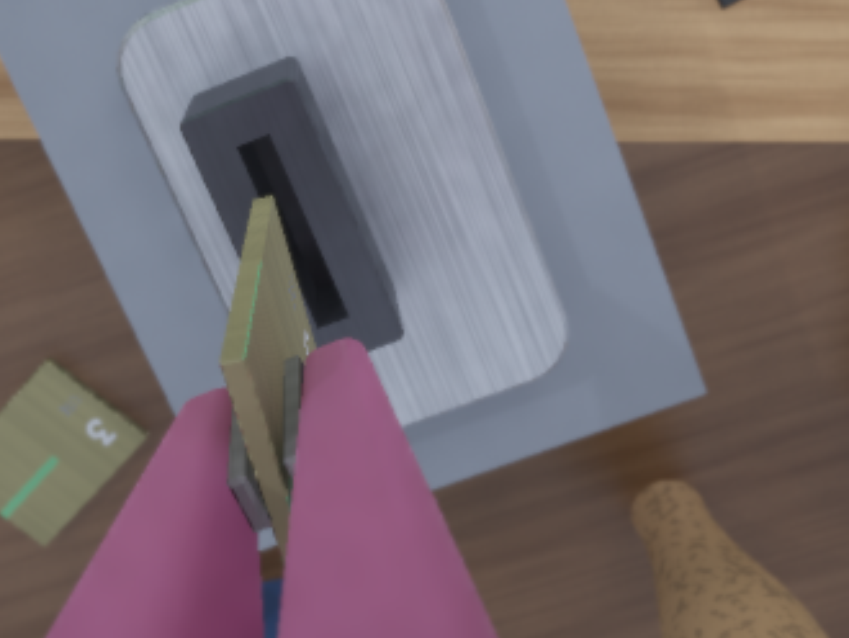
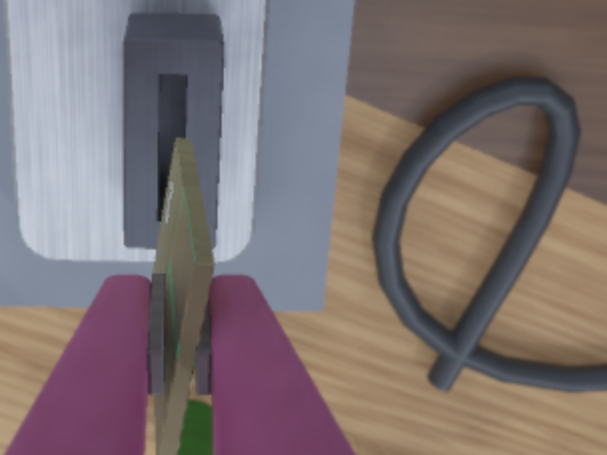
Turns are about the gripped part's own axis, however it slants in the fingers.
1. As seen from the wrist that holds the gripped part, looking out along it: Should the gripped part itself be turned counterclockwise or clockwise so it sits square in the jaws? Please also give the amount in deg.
Counterclockwise, 9°
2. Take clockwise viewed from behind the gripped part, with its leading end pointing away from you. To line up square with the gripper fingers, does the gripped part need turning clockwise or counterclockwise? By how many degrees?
Counterclockwise, 9°
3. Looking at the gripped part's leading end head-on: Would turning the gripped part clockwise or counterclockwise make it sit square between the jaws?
Clockwise
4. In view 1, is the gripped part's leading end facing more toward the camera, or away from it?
Away
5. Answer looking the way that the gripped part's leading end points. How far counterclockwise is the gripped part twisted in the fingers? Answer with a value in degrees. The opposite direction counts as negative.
-9
